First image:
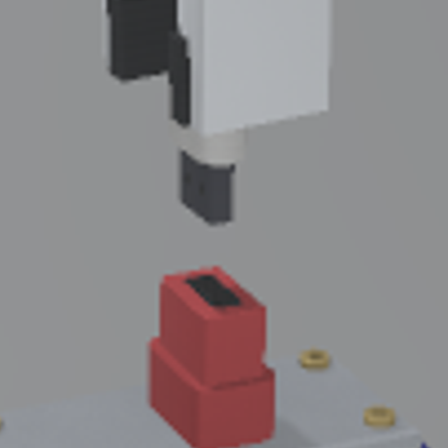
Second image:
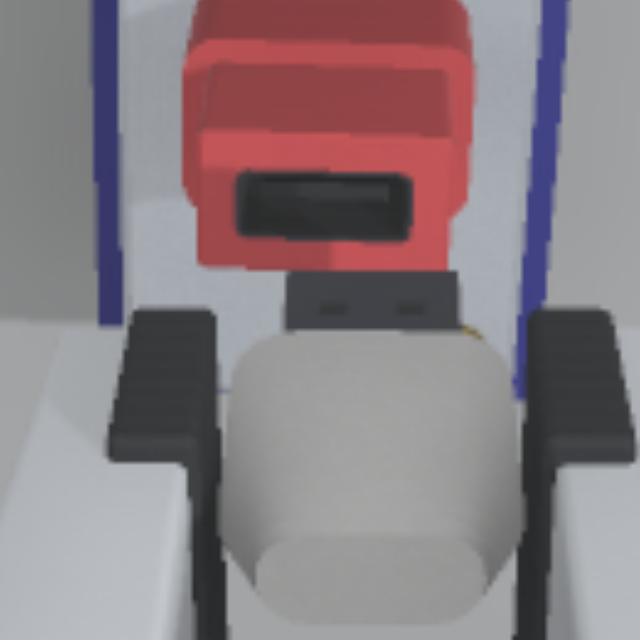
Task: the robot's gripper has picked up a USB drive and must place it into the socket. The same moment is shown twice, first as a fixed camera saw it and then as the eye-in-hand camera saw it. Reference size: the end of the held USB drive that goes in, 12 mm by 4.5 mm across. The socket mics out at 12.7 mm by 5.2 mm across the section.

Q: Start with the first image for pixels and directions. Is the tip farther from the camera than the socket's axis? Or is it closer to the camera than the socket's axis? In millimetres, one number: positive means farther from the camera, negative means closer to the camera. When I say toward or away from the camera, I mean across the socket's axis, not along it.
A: +3.3

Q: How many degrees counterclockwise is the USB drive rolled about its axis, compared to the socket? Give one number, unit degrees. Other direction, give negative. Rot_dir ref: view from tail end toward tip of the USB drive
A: +2

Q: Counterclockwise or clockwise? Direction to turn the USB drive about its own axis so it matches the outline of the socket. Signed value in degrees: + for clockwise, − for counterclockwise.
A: +2

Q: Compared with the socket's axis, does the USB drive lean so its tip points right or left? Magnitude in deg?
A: 0 degrees

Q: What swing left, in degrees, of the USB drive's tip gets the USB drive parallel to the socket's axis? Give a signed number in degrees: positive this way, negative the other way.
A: 0

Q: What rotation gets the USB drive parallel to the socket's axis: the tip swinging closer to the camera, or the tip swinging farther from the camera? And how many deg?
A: 0 degrees

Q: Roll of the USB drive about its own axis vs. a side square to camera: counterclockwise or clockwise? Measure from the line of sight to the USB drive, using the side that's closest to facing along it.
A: counterclockwise

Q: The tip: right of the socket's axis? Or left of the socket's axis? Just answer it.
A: left
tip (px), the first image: (205, 211)
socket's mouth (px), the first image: (213, 291)
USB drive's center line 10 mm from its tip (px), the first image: (206, 158)
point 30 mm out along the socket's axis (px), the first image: (217, 131)
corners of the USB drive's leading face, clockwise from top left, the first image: (178, 201), (201, 197), (233, 222), (210, 226)
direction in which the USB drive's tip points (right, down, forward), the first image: [-0.02, 0.93, 0.37]
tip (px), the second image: (372, 296)
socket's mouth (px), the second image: (324, 206)
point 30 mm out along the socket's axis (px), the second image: (314, 420)
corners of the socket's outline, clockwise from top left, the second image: (240, 173), (409, 178), (406, 239), (239, 233)
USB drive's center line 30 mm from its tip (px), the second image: (370, 547)
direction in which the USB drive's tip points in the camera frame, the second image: [0.03, -0.55, 0.84]
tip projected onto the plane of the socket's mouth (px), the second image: (372, 207)
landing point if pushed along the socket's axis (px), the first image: (204, 283)
